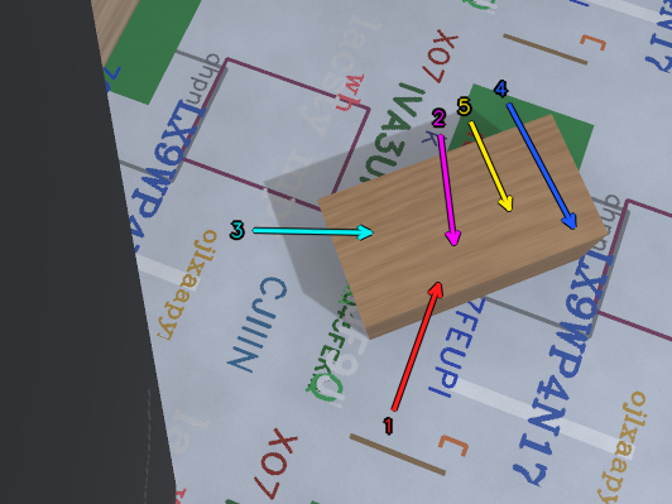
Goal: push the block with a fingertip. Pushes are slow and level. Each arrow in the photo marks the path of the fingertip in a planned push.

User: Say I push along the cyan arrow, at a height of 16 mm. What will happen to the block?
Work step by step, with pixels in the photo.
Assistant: The push goes from (254, 230) to (369, 232).
In the photo, it goes mostly right.
The center of mass is at (457, 231). Projected to the push's height, it's at (456, 235).
The push's line passes through the center of mass.
Pushing right, through the center of mass, slides it with almost no turn.
Answer: It slides along with almost no turn.
